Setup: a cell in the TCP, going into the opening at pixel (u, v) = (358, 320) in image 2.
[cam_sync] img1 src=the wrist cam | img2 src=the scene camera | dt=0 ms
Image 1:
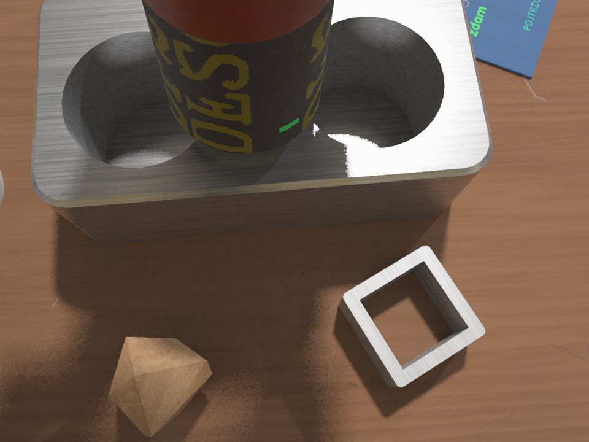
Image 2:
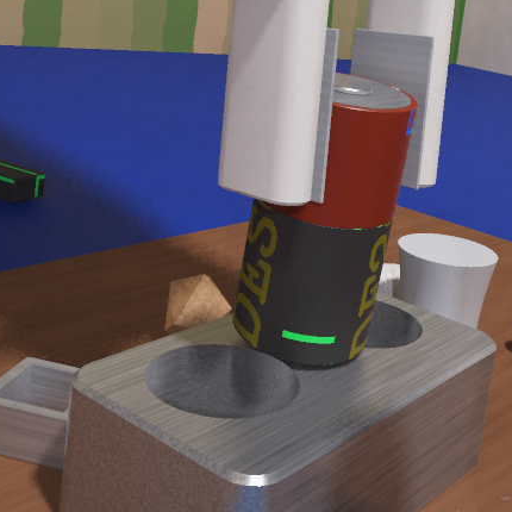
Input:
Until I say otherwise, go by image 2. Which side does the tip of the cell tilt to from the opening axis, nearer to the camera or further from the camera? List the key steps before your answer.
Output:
If it were straight, the cell would be seen about 67° from end-on
It's seen about 62° from end-on
Its rear end leans 67 - 62 = 5° nearer to the camera, so its tip points further from the camera
=> Further

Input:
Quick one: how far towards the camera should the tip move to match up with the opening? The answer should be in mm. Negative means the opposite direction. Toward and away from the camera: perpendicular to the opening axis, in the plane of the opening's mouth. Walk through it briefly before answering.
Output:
Image 2: tip at [299, 328], opening at [358, 320]
Image 1: tip at [244, 88], opening at [138, 97]
Let g be the gap along the axis, d the offset away from image 2's camera, and s the offset to the right in image 2
s ≈ -14.6 mm
In image 2 it looks -4.0 mm out along the axis: 0.93 g + 0.37 d + 0.01 s = -4.0
In image 1 it looks 21.2 mm across the axis (right is positive): -0.98 d - 0.19 s = 21.2
Solving: g = 3.3 mm, d = -18.8 mm
=> -18.8

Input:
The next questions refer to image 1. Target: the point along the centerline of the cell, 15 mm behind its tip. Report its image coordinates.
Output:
[242, 41]

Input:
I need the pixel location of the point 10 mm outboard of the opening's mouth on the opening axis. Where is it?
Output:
[126, 72]

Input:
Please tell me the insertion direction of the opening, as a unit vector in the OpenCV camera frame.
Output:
[-0.02, 0.28, 0.96]

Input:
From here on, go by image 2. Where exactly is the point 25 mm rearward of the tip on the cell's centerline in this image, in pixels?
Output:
[318, 233]

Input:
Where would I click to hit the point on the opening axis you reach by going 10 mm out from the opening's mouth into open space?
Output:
[363, 284]

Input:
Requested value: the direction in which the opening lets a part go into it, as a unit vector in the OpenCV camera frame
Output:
[-0.12, 0.98, 0.13]

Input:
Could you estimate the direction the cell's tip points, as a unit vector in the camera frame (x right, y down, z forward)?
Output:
[-0.18, 0.96, 0.22]

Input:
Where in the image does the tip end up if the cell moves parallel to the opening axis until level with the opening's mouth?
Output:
[297, 341]

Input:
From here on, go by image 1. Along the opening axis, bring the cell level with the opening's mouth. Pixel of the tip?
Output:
[245, 96]
